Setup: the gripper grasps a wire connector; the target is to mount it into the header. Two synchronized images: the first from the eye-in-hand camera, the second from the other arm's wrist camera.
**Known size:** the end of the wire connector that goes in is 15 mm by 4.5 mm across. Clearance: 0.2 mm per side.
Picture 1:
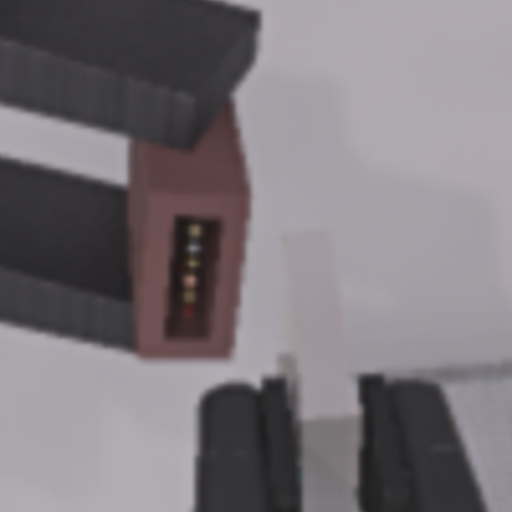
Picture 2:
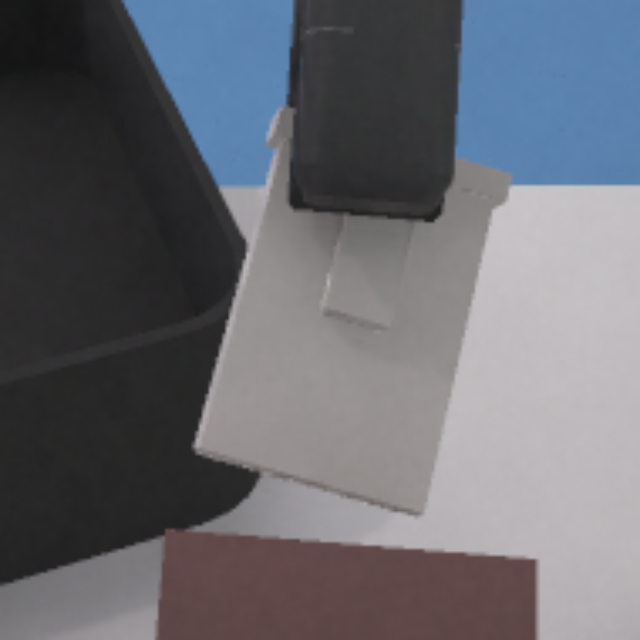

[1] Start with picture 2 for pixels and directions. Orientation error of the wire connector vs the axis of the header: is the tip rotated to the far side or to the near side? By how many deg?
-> far side, 1°
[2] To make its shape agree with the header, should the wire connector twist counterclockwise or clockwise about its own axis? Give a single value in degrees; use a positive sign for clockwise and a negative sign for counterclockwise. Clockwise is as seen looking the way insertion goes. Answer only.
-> 8
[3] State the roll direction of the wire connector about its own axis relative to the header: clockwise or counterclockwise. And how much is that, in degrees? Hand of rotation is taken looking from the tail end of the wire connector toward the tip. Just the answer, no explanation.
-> counterclockwise, 8°
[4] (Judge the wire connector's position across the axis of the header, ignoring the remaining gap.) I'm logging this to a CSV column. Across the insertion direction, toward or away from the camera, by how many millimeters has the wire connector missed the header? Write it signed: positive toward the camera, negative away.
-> -10.7
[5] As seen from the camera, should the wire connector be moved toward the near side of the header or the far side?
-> near
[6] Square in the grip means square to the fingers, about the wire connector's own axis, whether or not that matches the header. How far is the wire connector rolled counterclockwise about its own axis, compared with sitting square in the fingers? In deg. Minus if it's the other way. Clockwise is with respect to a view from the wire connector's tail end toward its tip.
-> 5
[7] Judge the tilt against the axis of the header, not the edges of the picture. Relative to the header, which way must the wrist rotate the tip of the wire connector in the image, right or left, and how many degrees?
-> Right, 11 degrees
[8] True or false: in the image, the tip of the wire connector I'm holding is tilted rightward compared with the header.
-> False
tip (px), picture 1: (306, 282)
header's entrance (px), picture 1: (192, 280)
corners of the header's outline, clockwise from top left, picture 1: (173, 215), (223, 217), (210, 341), (162, 340)
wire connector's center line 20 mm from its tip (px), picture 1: (326, 445)
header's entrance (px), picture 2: (346, 543)
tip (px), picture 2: (305, 484)
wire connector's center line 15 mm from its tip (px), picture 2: (361, 261)
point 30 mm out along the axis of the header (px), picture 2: (370, 48)
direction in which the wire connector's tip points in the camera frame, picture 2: [-0.27, 0.91, -0.31]
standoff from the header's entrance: 3.4 mm
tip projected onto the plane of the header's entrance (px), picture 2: (302, 539)
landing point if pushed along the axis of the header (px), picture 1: (302, 263)
